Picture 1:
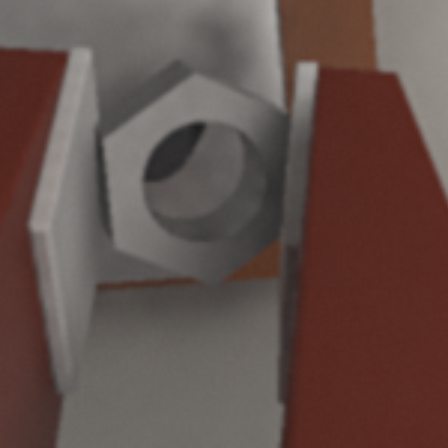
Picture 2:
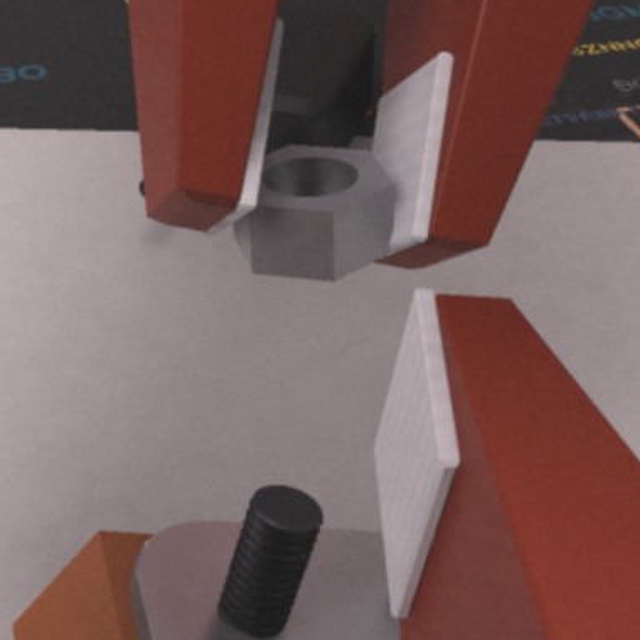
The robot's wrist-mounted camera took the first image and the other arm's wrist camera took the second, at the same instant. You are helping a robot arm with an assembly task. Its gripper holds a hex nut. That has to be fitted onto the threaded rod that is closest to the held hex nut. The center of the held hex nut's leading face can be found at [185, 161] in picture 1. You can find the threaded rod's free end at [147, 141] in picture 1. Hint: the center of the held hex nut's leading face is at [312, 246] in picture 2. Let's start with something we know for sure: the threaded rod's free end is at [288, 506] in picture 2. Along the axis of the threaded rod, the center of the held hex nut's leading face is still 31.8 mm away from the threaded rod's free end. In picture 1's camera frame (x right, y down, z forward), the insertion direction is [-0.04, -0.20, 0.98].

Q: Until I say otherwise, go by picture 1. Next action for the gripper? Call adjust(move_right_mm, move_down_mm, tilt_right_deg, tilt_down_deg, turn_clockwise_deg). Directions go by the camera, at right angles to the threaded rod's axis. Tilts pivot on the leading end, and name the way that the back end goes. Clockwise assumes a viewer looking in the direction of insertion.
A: adjust(-7.1, 3.9, -17, -2, 0)
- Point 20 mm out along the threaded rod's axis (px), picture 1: [113, 183]
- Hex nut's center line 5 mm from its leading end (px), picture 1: [199, 176]
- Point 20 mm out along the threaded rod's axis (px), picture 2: [341, 344]
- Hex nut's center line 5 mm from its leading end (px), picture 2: [311, 195]
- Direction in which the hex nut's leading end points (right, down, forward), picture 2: [0.07, 0.84, 0.54]
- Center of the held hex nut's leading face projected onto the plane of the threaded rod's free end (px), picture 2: [227, 522]
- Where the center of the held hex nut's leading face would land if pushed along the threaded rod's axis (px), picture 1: [224, 99]

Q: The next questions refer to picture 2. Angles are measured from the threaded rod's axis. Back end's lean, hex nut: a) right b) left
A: b

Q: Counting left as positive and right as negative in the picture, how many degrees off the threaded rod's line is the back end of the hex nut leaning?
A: 16.7°

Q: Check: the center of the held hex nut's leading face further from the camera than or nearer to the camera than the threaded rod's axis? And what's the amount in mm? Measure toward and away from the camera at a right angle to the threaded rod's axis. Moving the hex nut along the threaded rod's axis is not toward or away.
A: Nearer, 6 mm

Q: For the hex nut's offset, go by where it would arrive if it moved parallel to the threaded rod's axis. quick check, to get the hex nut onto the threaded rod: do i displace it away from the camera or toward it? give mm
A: away from the camera, 6 mm
